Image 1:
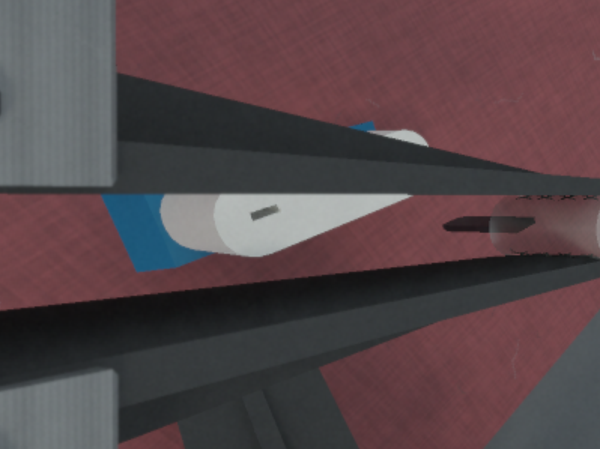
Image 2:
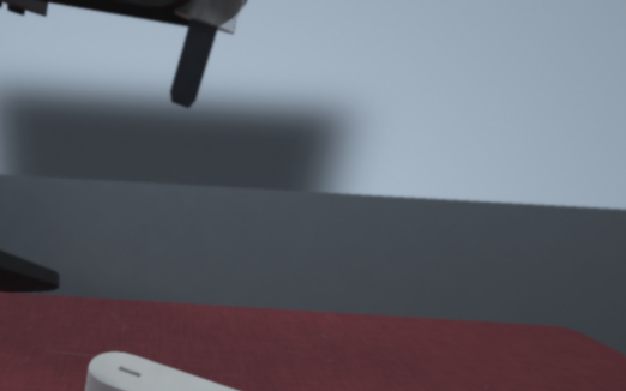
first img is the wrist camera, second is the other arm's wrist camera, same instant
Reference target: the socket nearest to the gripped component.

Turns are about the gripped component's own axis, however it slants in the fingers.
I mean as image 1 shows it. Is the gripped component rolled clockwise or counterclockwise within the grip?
counterclockwise
